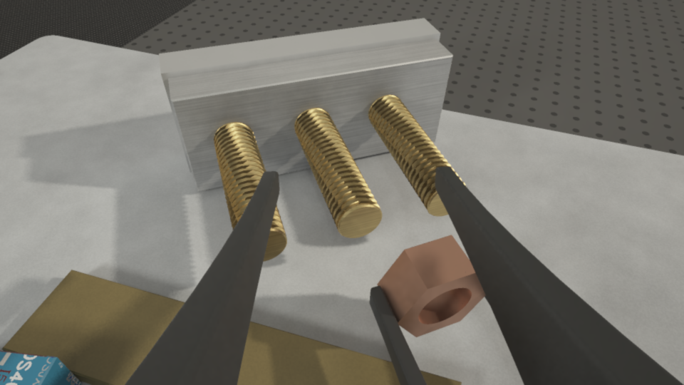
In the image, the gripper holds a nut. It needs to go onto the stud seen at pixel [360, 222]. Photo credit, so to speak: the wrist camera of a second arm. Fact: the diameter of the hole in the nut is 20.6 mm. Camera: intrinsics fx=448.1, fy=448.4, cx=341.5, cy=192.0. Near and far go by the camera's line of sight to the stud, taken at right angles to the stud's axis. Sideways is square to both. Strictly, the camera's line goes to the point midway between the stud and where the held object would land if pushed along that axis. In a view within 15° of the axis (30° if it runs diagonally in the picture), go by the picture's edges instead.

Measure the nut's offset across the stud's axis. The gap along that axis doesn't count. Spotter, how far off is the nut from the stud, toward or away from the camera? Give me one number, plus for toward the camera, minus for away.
-6 mm
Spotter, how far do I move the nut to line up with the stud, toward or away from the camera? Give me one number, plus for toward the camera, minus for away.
+6 mm
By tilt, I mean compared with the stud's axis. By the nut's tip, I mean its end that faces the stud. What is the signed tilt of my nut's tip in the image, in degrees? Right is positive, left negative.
-2°
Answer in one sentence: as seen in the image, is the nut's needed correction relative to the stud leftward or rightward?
Its needed correction is leftward.
